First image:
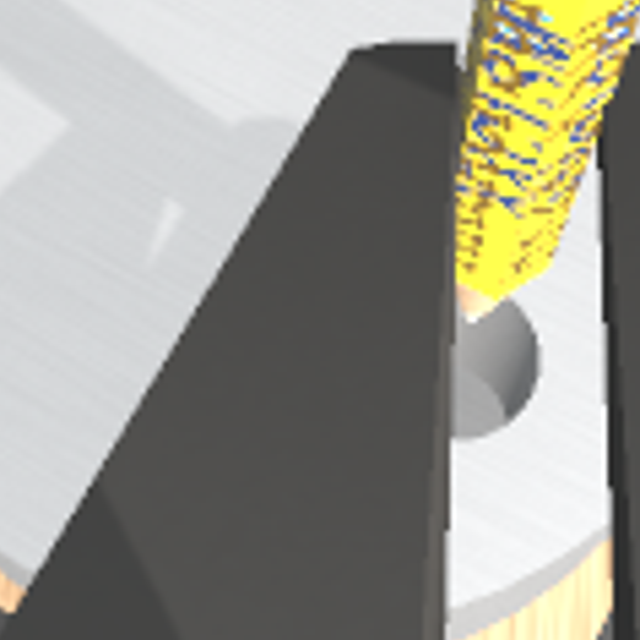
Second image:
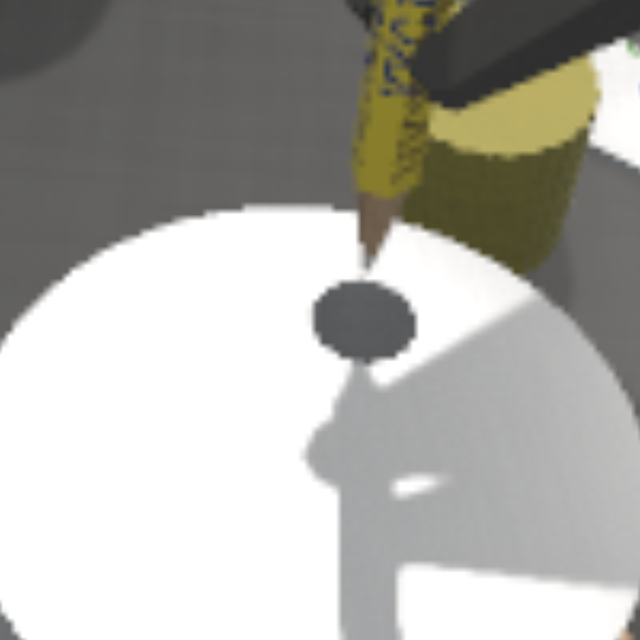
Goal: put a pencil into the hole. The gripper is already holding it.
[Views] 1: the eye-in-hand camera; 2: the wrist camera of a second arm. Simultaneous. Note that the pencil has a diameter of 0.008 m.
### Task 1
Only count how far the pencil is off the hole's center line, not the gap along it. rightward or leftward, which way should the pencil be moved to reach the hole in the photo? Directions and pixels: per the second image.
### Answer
rightward
